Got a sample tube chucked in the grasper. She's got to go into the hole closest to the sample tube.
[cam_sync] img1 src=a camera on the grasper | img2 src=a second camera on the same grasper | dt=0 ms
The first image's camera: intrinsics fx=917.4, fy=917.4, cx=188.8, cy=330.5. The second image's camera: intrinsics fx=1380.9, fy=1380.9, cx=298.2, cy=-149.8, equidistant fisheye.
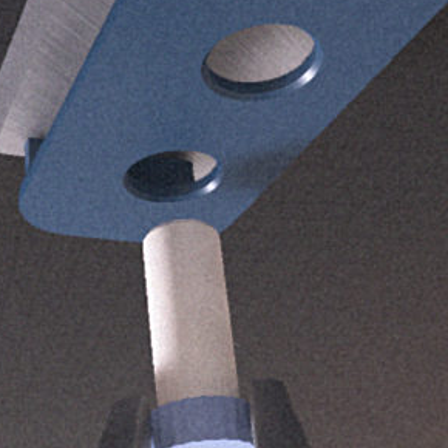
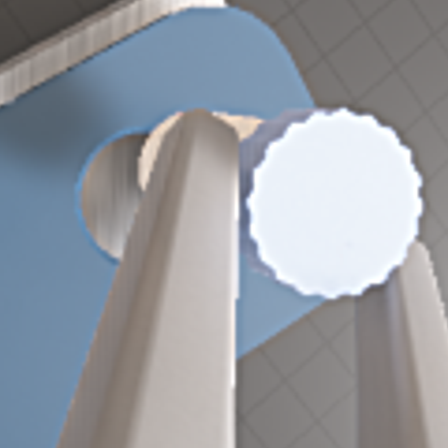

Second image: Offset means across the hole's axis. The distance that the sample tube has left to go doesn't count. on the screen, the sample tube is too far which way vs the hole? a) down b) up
b
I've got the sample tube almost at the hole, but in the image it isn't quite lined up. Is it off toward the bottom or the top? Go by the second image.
top
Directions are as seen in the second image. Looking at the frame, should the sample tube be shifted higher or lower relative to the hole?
Lower
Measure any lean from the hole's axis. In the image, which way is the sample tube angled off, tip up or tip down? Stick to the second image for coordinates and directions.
Tip up
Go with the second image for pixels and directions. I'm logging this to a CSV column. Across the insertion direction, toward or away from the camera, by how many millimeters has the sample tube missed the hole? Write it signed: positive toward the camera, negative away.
-1.7
